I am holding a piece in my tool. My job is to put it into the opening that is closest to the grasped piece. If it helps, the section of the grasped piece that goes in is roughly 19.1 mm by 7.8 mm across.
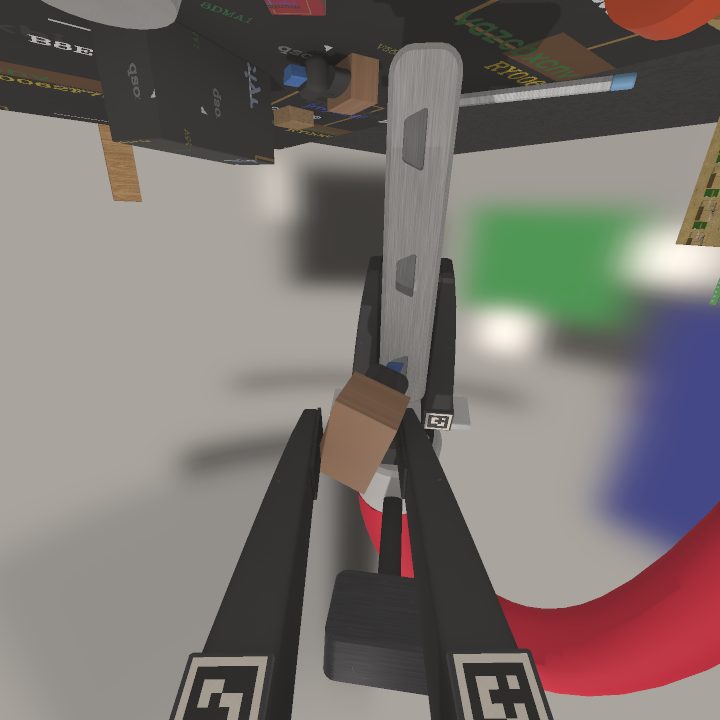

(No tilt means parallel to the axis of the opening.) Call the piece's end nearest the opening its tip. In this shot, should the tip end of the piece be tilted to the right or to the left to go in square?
It should be tilted to the left.

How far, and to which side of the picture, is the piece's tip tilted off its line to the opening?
14° to the right

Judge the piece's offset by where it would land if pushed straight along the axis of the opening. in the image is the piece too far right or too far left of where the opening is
too far left

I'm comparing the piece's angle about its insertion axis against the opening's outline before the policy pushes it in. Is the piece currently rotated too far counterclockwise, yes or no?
No.

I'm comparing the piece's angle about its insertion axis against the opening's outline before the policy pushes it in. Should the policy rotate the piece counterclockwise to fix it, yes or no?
Yes.

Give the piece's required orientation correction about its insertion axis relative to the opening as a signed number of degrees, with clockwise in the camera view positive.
-17°

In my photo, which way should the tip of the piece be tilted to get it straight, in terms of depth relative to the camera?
Toward the camera
